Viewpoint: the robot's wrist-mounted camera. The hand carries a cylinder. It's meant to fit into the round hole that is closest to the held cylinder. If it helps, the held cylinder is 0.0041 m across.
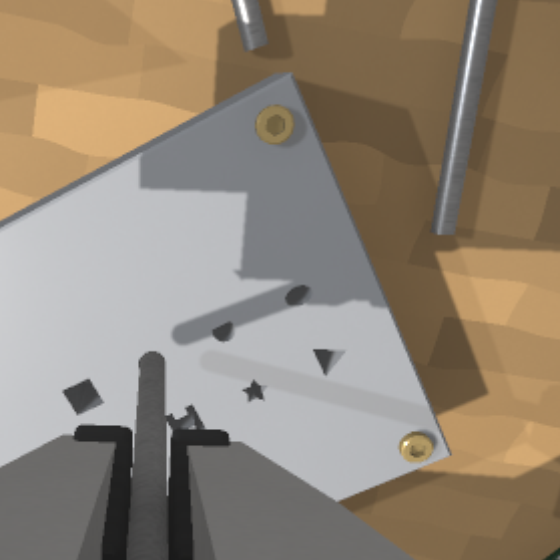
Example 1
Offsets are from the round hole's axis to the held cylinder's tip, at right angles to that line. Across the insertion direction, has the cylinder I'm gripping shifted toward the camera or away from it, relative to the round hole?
It has shifted toward the camera.
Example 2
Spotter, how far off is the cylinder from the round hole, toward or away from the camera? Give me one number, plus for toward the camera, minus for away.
+3.5 mm
